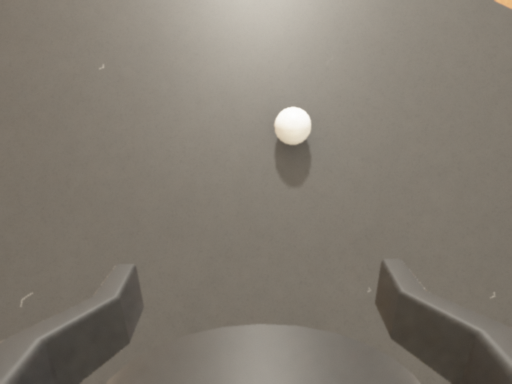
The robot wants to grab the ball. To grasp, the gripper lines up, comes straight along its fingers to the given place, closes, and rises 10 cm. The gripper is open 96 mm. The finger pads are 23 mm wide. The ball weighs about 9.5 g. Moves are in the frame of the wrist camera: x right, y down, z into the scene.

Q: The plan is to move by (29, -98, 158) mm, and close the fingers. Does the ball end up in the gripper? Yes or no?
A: Yes

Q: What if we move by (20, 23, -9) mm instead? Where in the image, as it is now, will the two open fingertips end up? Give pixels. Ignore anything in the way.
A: (184, 352) and (438, 348)

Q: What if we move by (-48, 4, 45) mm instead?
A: (76, 272) and (257, 268)

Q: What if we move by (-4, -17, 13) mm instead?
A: (140, 242) and (358, 237)
